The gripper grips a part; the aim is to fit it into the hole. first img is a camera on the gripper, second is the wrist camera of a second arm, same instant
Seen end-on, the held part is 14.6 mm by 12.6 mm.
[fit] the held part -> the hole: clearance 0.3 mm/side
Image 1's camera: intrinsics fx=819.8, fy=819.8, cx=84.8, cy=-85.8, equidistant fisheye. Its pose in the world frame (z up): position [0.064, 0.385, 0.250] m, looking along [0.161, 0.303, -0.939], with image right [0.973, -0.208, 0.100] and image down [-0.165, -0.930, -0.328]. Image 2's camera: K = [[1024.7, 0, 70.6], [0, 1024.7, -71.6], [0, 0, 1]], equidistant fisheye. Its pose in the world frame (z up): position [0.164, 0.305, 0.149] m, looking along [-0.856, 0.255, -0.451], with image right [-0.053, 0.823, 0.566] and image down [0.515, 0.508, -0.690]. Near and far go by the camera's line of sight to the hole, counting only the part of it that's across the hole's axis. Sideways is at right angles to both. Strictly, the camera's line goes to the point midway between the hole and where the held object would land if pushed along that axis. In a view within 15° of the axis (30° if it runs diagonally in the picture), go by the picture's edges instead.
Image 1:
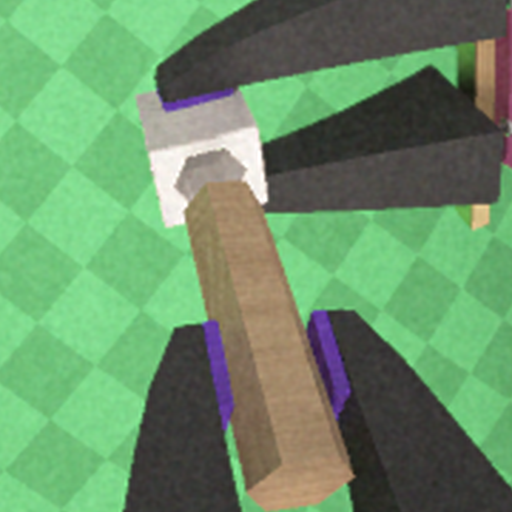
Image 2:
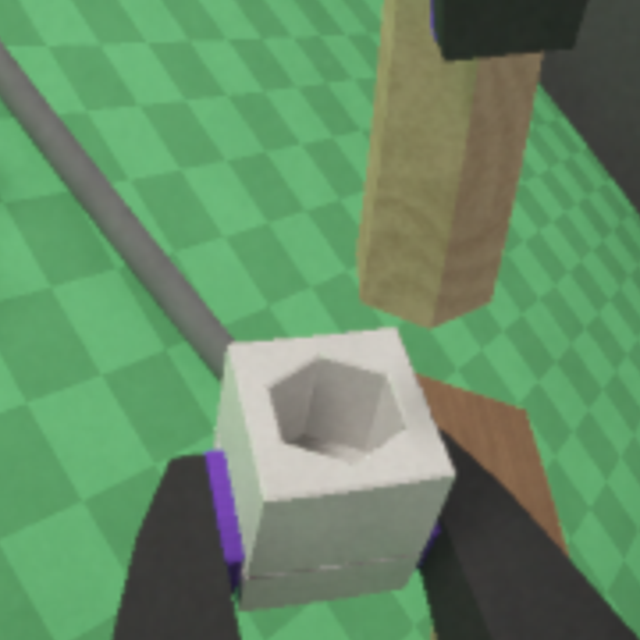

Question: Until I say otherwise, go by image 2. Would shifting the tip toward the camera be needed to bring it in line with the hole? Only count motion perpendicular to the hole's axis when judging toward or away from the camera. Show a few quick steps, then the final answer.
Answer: Image 2: tip at (422, 277), hole at (337, 406)
Image 1: tip at (222, 208), hole at (210, 179)
Let g be the gap along the axis, d the offset away from image 2's camera, and s the offset to the right in image 2
s ≈ 5.1 mm
In image 2 it looks 13.7 mm out along the axis: 0.66 g + 0.75 d - 0.03 s = 13.7
In image 1 it looks 5.8 mm out along the axis: 0.61 g - 0.44 d - 0.66 s = 5.8
Solving: g = 17.3 mm, d = 3.2 mm
So: yes
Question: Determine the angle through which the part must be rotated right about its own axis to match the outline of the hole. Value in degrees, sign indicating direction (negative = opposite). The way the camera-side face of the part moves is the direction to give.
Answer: 13
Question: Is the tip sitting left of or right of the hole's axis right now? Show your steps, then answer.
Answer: Tip at (422, 277), hole at (337, 406)
Gap along the axis ≈ 17.4 mm
Pushed straight in, it lands at (389, 396)
Its miss has a component of 47.6 px right
Scale that way ≈ 9.3 px/mm
Offset = 47.6 / 9.3 = 5.1 mm
So: right
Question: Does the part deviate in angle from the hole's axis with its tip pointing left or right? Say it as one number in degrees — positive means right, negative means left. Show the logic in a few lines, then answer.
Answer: Tip at (422, 277)
20 mm back along its center line: (451, 101)
If it were straight, that would be at (463, 104)
The difference has a component of 12.4 px left
At about 11.37 px/mm, that's 12.4 / 11.37 = 1.1 mm
Its tail end leans asin(1.1 / 20) = 3° that way, so its tip points right
So: 3
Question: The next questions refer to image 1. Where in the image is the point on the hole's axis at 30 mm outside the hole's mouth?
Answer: (244, 276)
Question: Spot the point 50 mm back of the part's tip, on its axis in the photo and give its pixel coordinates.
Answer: (287, 434)
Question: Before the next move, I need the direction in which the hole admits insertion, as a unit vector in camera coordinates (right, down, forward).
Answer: [-0.07, -0.29, 0.96]
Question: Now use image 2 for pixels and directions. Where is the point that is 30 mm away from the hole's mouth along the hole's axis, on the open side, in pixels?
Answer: (388, 182)
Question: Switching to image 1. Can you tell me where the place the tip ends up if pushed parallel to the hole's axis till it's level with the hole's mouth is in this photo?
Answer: (204, 156)
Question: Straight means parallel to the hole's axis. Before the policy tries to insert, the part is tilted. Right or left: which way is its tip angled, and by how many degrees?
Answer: Right, 2 degrees
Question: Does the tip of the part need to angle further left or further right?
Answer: Further left
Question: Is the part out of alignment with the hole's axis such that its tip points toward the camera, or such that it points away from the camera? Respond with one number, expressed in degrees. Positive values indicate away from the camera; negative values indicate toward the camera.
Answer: -2
